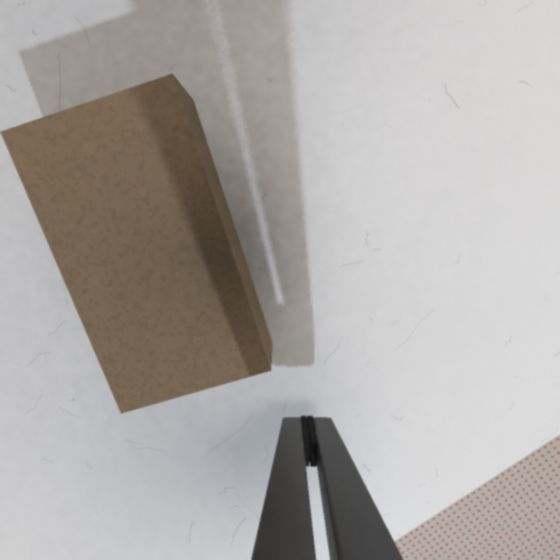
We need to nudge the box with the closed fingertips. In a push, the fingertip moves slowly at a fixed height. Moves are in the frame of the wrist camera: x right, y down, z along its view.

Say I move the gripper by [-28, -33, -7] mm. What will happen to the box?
It slides along with almost no turn.
